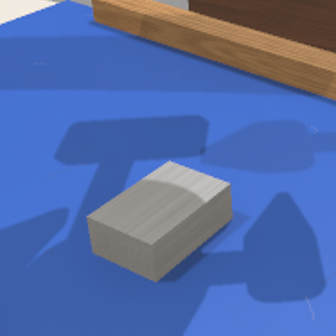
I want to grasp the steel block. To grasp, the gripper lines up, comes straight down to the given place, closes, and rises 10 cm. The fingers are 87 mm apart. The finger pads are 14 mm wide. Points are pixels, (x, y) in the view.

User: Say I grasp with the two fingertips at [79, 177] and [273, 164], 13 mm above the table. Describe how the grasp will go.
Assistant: It slips out as the fingers close.
